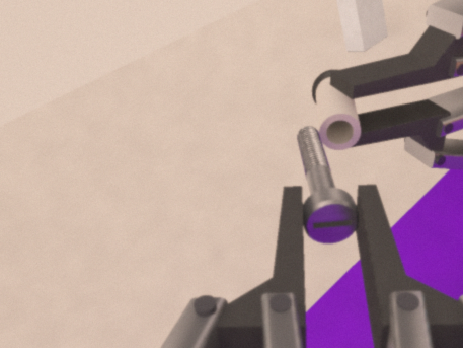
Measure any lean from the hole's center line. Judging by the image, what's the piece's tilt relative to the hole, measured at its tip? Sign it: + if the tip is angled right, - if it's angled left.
-6°
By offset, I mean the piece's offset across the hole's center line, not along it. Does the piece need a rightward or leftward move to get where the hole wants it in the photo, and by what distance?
Rightward, 11.0 mm
